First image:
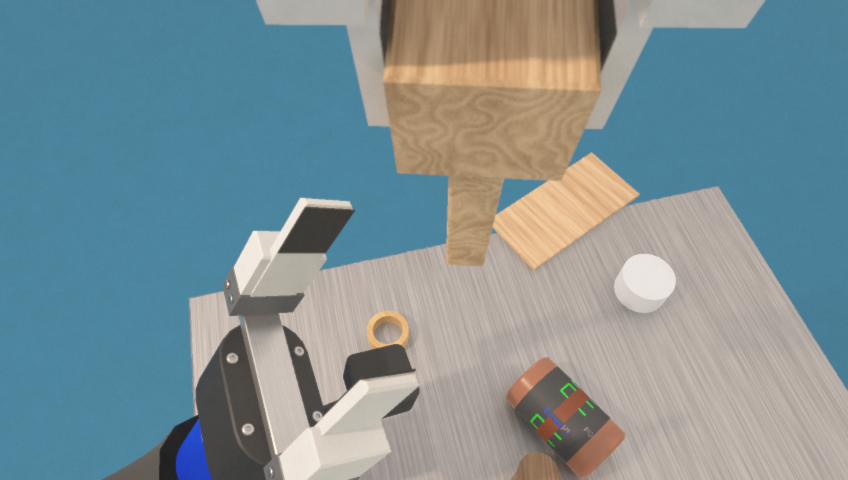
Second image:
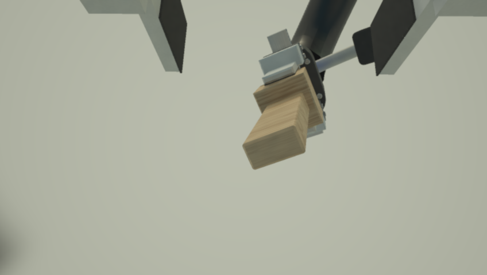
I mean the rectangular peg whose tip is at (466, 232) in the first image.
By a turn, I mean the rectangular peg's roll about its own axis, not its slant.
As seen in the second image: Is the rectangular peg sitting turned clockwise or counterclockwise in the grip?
counterclockwise

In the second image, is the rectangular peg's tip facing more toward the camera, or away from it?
toward

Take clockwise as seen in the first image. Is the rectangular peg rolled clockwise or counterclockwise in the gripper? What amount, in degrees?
2 degrees clockwise

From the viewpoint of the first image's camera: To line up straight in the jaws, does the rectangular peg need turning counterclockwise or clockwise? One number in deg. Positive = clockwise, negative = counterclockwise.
-2
